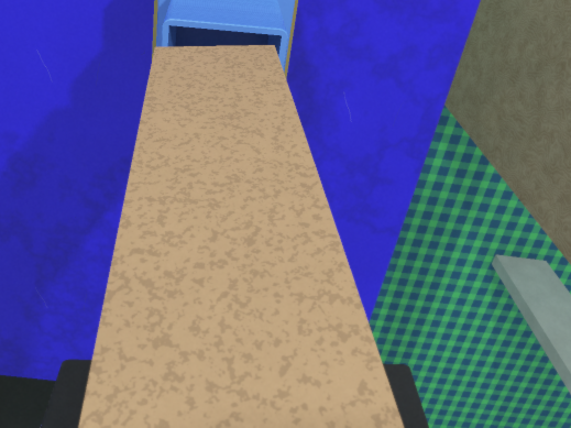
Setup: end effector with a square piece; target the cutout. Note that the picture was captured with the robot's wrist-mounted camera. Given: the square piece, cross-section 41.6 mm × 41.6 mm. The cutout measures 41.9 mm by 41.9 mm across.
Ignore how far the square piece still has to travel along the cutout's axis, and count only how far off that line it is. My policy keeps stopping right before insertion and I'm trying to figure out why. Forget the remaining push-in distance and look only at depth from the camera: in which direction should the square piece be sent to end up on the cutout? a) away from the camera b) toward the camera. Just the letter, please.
b
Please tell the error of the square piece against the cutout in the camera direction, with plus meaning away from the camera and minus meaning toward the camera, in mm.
+1 mm
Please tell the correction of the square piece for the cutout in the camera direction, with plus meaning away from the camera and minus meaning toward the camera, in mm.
-1 mm
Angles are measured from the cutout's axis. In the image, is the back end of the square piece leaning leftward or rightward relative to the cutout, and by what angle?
Rightward, 3°
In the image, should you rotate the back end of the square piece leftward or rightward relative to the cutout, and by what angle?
Leftward, 3°
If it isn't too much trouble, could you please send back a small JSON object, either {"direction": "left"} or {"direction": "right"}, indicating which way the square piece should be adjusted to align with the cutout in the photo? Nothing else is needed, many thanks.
{"direction": "right"}
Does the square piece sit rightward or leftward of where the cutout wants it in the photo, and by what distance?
Leftward, 2 mm
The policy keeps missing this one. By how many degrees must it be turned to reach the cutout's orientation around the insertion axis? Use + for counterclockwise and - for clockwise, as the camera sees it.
-6°
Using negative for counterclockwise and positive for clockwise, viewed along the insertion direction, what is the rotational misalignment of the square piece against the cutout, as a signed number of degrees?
-6°
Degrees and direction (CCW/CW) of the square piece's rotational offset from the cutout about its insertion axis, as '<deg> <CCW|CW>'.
6 CCW
